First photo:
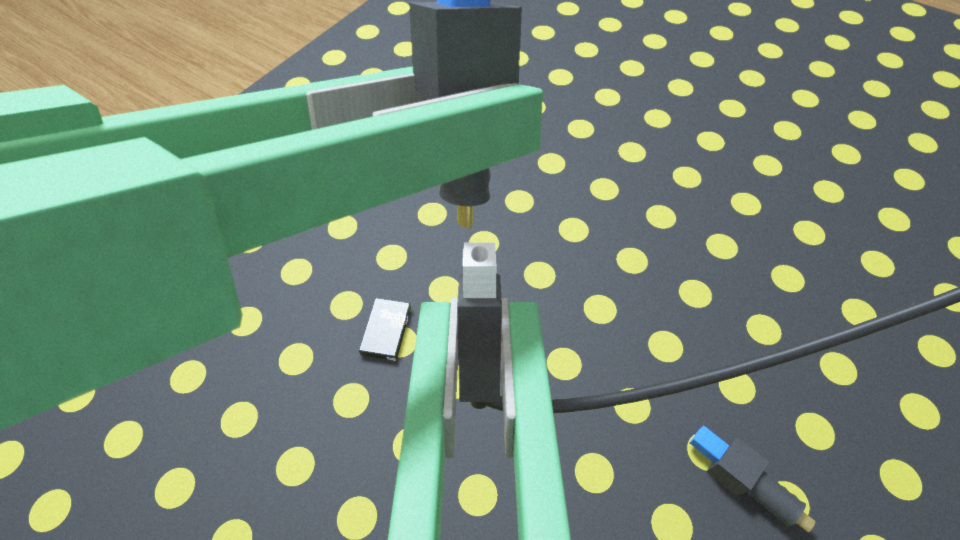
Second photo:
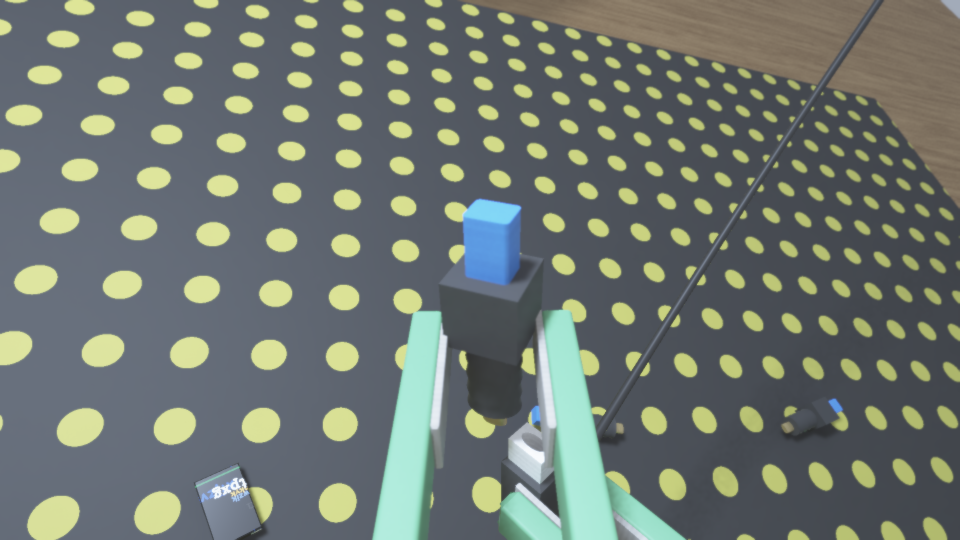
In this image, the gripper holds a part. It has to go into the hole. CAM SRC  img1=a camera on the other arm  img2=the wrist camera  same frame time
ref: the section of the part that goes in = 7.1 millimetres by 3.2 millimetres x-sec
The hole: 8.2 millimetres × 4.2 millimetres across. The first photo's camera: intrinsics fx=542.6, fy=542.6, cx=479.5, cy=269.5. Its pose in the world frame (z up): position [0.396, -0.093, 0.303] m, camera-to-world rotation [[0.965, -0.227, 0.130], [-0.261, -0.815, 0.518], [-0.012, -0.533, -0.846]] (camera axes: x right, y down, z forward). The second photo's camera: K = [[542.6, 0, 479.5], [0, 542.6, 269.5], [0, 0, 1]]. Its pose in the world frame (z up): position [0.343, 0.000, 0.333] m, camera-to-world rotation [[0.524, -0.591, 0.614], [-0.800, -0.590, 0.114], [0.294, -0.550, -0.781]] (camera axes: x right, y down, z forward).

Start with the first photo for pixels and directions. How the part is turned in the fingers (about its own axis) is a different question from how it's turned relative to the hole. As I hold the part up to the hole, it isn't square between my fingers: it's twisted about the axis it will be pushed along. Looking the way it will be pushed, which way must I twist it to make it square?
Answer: Counterclockwise

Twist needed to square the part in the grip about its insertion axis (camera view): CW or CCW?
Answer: CCW

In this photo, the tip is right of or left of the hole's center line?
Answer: Left

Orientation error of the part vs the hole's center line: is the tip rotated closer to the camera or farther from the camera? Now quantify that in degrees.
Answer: Closer, 1°

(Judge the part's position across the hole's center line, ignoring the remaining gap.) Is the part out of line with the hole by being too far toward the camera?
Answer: No

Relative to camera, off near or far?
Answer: Far

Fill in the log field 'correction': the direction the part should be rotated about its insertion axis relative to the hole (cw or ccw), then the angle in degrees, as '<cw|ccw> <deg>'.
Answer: cw 22
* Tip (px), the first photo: (464, 223)
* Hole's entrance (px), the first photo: (479, 253)
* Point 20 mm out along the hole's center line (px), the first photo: (479, 174)
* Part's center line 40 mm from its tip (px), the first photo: (463, 55)
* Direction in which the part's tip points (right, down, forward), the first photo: [-0.01, 0.87, 0.50]
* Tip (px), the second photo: (494, 420)
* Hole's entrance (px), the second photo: (534, 442)
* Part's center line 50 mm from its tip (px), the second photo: (492, 270)
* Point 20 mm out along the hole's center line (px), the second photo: (536, 390)
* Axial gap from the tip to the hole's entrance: 2.8 mm
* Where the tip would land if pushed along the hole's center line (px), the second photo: (494, 427)
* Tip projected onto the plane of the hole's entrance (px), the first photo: (465, 233)
